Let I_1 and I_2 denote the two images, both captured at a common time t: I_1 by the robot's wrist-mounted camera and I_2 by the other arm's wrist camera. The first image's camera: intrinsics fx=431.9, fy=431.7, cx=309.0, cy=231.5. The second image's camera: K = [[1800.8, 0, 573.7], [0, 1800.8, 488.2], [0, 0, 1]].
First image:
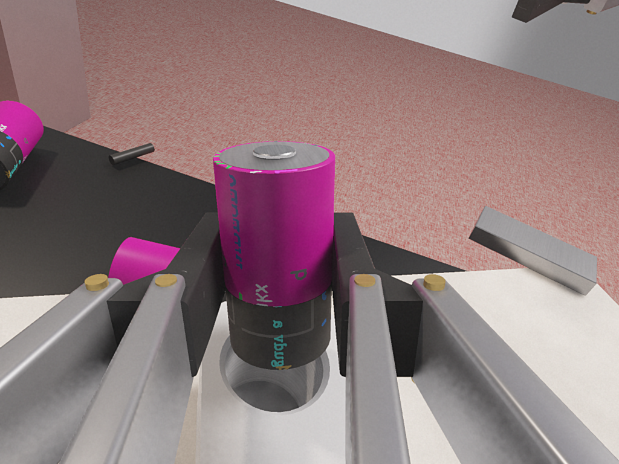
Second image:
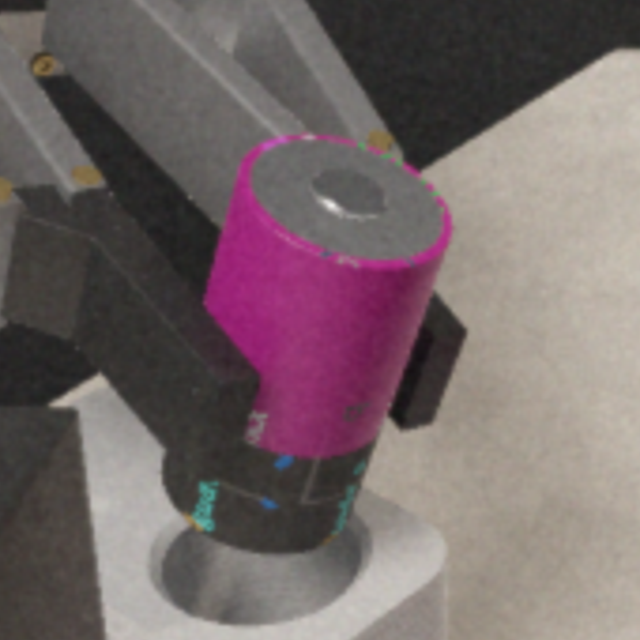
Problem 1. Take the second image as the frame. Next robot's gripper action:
Swing the held battery's top 17 degrees left and 8 degrees to the far side, pivoting on its lower end. Then slide it straight in.
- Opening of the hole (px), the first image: (275,361)
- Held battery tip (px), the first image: (280,335)
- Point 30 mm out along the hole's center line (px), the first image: (290,306)
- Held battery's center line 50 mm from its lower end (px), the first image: (275,192)
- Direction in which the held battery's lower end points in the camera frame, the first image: [0.00, 0.91, 0.42]
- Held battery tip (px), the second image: (257,486)
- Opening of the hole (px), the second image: (261,552)
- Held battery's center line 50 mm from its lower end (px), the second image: (330,255)
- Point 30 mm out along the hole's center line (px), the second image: (245,412)
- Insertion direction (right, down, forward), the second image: [-0.02, 0.80, 0.61]
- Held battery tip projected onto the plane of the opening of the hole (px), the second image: (265,552)
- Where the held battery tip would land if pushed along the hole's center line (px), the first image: (274,360)
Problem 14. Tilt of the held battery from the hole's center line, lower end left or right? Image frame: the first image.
Right
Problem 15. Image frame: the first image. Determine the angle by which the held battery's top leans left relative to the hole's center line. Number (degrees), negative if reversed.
13
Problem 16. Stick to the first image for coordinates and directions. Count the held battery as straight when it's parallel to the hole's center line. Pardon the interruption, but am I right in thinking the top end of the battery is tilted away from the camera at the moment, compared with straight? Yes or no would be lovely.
Yes
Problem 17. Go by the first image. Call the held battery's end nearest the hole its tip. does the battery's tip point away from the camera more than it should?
no
